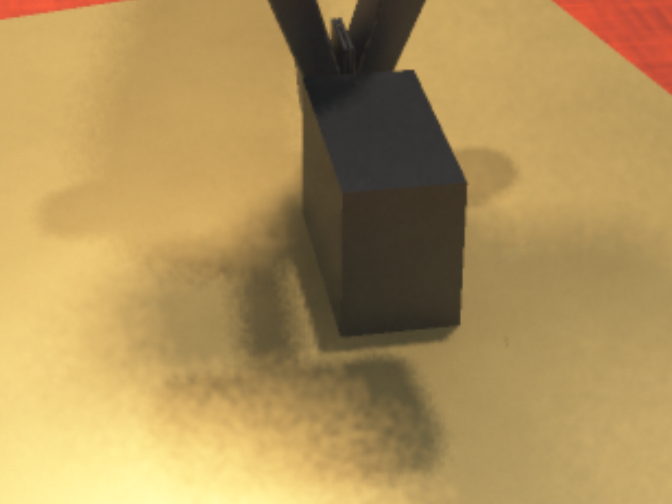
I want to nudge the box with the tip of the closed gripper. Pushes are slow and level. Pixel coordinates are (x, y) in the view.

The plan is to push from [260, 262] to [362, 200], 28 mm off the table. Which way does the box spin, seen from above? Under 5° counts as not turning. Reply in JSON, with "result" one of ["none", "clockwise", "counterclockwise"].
{"result": "counterclockwise"}
